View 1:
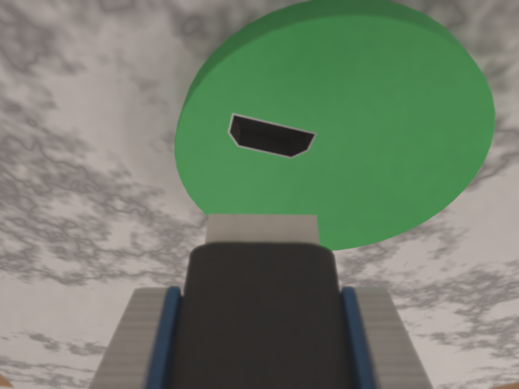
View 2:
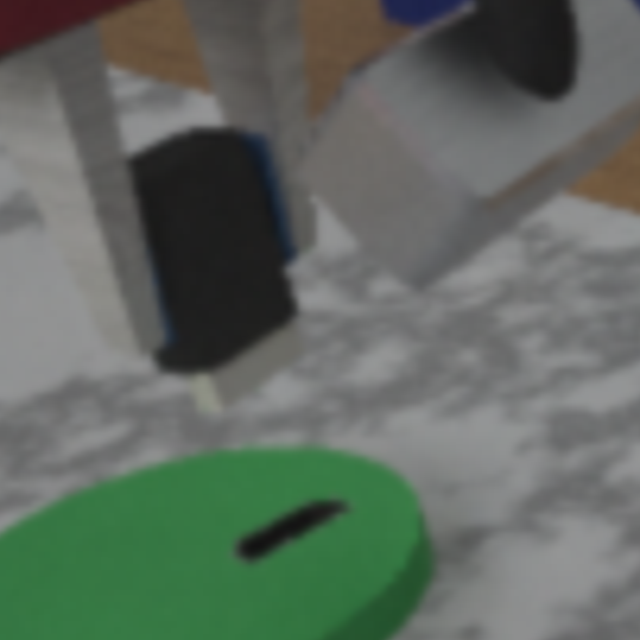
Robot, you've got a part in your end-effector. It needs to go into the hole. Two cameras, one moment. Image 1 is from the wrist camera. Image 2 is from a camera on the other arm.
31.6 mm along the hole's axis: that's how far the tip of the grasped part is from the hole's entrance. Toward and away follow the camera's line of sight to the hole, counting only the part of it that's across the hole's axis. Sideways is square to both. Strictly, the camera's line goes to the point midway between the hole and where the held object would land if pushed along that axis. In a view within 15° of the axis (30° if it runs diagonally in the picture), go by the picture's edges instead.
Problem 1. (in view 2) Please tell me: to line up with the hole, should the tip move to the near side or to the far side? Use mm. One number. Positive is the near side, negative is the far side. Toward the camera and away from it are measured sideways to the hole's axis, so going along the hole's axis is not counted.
0.5
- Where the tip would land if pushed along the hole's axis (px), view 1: [265, 137]
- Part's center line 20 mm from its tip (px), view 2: [210, 282]
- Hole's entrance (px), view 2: [288, 528]
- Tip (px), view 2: [246, 381]
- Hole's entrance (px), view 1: [270, 138]
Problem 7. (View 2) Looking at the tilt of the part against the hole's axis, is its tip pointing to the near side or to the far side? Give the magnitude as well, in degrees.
0 degrees
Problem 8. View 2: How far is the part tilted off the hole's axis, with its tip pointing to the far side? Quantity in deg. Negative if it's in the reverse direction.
0
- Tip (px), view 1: [262, 226]
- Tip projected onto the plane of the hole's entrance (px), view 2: [294, 524]
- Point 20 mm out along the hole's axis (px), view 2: [258, 438]
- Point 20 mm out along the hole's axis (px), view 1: [269, 190]
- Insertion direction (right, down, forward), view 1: [0.03, -0.76, 0.65]
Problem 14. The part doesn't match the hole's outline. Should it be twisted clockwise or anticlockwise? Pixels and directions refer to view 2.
clockwise
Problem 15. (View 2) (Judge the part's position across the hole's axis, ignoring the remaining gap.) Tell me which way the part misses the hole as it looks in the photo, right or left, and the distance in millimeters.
Right, 1.3 millimeters
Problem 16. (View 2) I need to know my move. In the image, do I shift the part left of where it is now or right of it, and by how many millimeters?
Left of it, 1.3 mm
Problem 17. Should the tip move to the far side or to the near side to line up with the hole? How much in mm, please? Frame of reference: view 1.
Far side, 0.4 mm
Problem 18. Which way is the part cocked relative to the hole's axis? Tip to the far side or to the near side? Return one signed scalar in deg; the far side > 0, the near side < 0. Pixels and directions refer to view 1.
0
